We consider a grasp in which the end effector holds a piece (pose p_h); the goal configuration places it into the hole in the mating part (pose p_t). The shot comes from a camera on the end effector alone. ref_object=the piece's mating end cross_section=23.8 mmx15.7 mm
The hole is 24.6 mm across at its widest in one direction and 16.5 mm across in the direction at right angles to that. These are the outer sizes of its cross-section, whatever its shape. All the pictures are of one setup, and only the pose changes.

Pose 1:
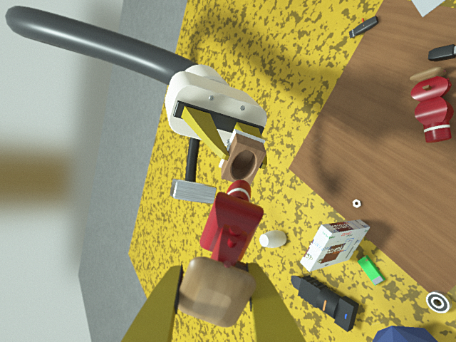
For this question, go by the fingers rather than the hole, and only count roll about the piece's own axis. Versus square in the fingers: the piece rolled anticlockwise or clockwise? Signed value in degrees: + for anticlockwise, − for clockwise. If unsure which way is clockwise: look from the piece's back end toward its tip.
-20

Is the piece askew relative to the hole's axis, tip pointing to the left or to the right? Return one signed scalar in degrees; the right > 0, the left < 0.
10
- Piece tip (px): x=238, y=194
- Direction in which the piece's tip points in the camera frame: [0.15, -0.42, 0.89]

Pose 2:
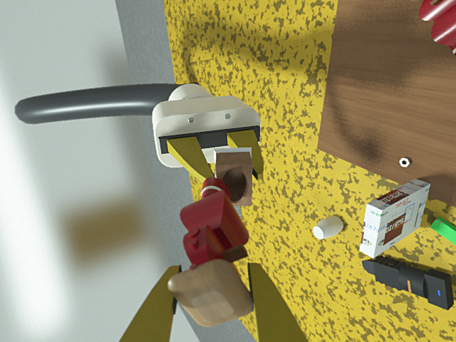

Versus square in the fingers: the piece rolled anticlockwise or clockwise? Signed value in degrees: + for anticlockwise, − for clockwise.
25

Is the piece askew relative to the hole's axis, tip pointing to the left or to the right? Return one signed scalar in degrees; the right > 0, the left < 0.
0
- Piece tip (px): x=216, y=191
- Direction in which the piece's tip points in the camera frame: [-0.02, -0.46, 0.89]

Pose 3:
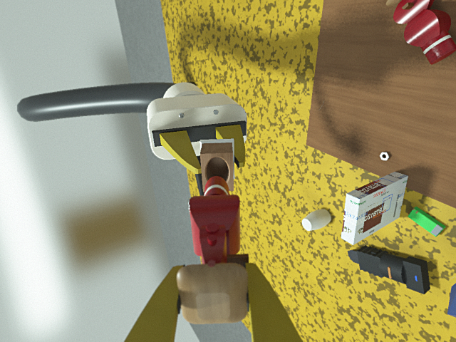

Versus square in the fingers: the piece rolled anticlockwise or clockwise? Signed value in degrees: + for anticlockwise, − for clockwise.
0

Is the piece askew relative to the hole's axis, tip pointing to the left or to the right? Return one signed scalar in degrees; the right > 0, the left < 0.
0
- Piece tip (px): x=216, y=191
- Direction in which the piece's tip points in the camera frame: [-0.02, -0.46, 0.89]

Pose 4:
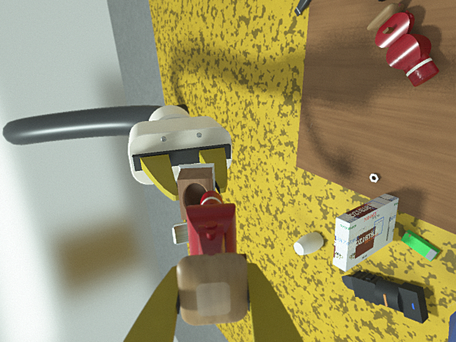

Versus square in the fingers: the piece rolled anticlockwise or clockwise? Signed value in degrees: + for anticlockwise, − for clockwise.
0

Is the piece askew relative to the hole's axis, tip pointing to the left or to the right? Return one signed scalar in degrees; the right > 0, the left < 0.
-1
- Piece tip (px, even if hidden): x=211, y=206
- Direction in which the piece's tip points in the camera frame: [-0.07, -0.29, 0.95]

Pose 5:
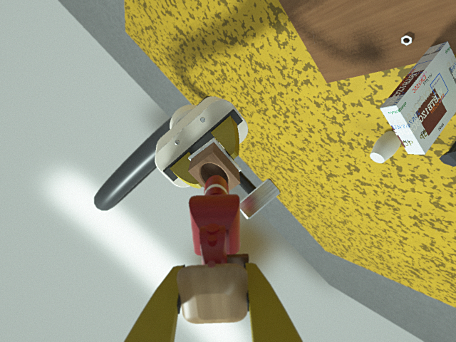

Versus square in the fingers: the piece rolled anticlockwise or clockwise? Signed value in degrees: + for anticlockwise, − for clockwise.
0

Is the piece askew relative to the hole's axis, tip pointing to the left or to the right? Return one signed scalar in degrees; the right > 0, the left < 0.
0
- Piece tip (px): x=216, y=190
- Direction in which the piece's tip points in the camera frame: [-0.02, -0.47, 0.88]

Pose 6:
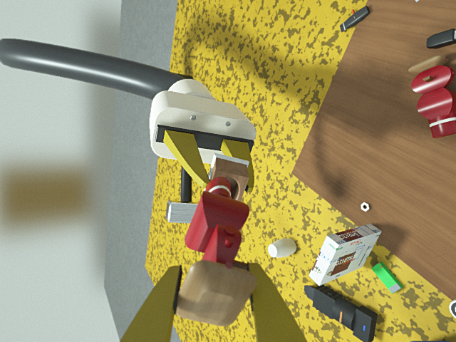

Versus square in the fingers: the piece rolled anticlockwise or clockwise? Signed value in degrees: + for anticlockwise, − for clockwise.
-23

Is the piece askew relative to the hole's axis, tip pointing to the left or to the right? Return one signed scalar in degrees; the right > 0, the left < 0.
0
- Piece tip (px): x=217, y=191
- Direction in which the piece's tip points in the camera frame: [-0.02, -0.46, 0.89]

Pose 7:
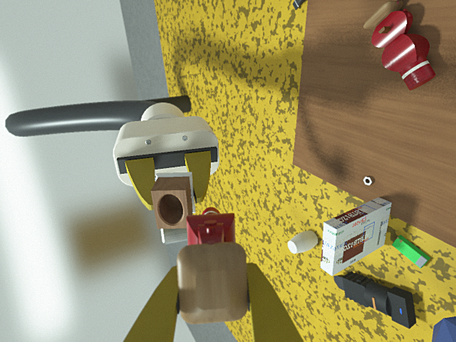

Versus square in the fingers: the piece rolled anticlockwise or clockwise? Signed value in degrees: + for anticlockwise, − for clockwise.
0
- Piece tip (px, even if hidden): x=211, y=223
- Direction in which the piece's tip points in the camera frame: [-0.07, -0.10, 0.99]

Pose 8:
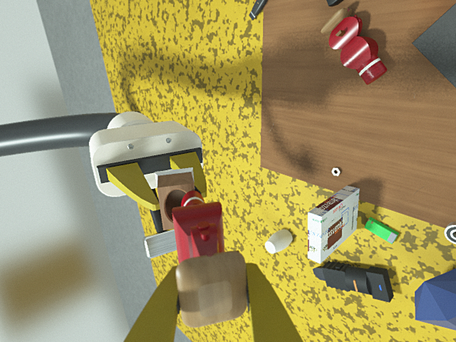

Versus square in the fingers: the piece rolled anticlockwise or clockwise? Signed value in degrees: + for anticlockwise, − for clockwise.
1
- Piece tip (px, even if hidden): x=193, y=206
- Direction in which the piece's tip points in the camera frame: [-0.22, -0.30, 0.93]
